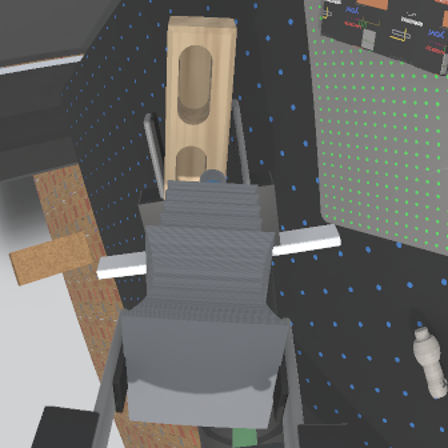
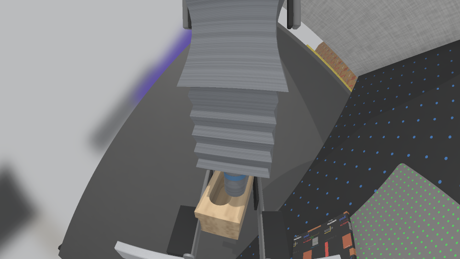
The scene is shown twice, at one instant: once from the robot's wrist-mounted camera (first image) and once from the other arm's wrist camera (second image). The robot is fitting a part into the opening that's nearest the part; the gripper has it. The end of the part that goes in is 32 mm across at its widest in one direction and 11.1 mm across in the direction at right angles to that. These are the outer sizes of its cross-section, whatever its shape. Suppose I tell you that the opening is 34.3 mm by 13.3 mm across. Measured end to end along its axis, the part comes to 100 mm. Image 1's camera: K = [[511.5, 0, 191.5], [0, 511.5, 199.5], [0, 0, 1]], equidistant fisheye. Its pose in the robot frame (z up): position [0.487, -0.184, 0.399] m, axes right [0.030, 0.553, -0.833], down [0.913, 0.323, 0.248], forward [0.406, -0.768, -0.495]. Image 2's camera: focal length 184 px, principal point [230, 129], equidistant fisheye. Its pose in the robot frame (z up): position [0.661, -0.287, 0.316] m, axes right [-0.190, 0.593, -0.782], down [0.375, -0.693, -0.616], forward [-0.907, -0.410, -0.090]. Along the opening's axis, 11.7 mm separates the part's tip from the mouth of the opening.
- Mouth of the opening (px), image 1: [190, 181]
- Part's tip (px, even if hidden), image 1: [211, 201]
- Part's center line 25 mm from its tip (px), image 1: [209, 232]
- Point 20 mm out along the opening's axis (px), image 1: [189, 205]
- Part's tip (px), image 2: [239, 178]
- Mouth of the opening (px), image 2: [225, 184]
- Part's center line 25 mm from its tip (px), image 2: [239, 140]
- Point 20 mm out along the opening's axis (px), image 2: [225, 161]
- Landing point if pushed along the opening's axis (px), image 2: [238, 191]
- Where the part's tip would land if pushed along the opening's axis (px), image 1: [211, 188]
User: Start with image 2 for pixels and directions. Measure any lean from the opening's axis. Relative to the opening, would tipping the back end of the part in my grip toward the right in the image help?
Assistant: Yes
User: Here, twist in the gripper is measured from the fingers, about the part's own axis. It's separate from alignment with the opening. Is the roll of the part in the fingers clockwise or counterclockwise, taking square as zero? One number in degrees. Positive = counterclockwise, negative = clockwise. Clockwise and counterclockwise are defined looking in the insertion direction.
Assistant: 0
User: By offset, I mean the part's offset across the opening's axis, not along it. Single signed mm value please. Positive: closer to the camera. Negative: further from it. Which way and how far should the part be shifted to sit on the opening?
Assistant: -5
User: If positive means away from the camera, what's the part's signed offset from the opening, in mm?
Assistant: -5 mm
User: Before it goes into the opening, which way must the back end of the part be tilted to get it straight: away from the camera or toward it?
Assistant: The back end must be tilted 4° toward the camera.
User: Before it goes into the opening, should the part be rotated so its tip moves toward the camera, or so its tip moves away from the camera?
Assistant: It should be rotated so its tip moves away from the camera.
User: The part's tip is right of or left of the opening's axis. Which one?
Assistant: Right
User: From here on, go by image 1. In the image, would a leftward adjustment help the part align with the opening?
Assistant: Yes
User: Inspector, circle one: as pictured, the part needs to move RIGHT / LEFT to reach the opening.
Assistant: Left
